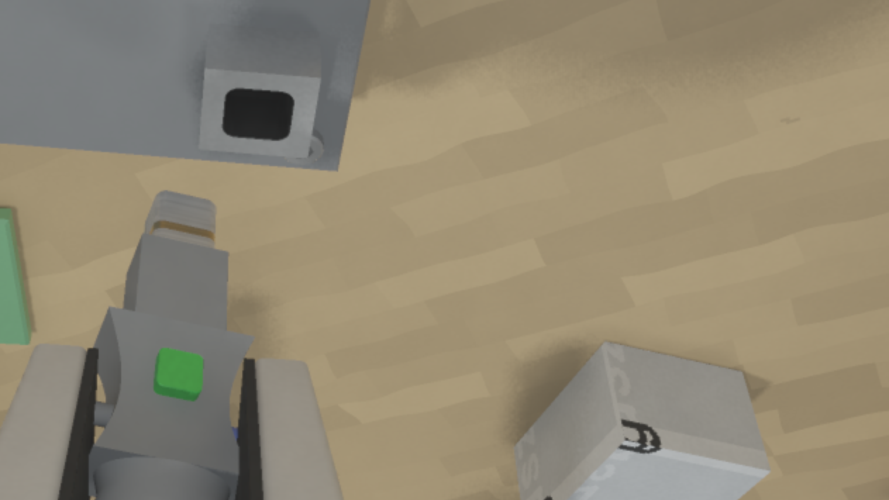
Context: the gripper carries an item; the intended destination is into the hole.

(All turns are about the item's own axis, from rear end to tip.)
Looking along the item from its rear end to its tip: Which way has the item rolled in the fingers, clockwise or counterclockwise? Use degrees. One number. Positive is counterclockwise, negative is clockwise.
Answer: -13
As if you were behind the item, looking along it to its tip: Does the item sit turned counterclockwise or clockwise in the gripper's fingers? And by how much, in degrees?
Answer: clockwise, 13°
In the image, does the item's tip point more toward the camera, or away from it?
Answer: away
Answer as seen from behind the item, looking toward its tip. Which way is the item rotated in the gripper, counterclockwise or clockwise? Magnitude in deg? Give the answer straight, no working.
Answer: clockwise, 13°
